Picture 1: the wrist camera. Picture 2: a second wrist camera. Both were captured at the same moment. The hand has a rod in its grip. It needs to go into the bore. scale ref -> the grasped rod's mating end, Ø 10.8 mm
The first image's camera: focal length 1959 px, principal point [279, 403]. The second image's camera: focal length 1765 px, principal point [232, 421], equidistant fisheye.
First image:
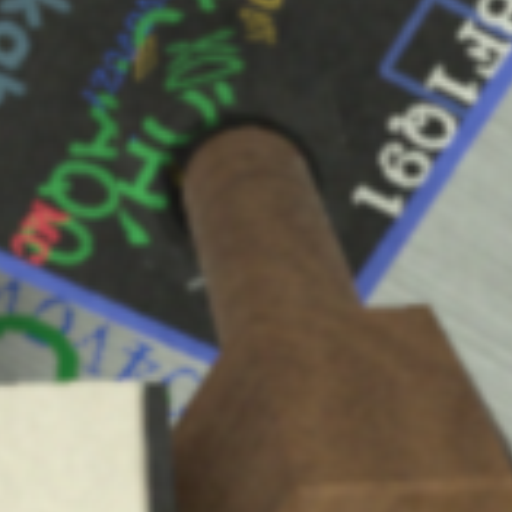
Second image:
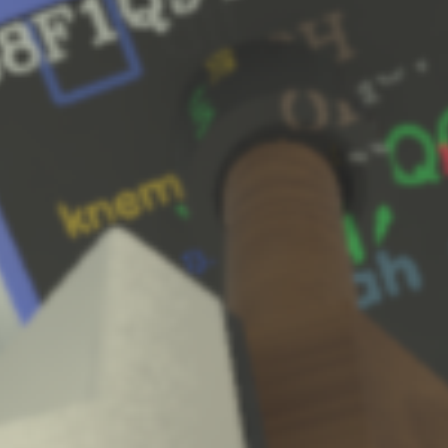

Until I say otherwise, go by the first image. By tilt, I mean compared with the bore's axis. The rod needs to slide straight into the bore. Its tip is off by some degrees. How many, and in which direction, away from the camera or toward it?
3 degrees, away from the camera.
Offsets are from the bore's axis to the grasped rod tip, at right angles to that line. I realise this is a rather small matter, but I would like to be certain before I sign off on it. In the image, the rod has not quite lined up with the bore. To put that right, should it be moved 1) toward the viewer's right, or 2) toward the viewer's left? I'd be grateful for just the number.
2
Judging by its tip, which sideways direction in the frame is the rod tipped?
Left
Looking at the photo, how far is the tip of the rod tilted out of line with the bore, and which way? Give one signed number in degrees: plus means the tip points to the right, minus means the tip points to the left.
-4°
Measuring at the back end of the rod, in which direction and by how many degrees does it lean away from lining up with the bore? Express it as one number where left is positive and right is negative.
-4°
